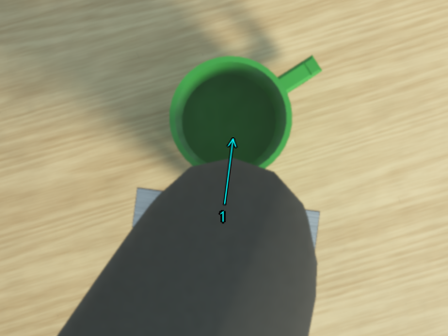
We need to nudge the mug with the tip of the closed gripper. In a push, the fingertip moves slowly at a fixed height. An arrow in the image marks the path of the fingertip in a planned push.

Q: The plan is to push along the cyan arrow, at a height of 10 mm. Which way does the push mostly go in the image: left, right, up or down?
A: up

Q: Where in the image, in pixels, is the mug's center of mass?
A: (237, 115)

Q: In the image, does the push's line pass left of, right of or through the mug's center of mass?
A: Through it

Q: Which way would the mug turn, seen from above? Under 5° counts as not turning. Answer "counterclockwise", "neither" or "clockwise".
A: neither
